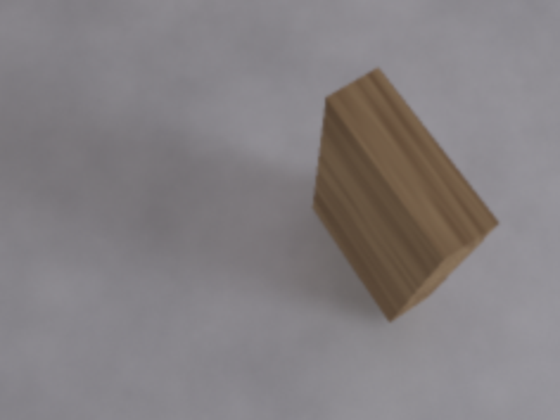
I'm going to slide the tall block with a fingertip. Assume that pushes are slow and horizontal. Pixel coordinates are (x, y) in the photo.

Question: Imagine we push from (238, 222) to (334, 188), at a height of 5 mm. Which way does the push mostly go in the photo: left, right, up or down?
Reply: right

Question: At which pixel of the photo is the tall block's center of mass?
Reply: (384, 214)

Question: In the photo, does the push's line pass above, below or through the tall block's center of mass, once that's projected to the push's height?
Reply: Above it

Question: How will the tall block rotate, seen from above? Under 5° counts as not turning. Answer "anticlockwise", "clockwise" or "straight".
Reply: clockwise
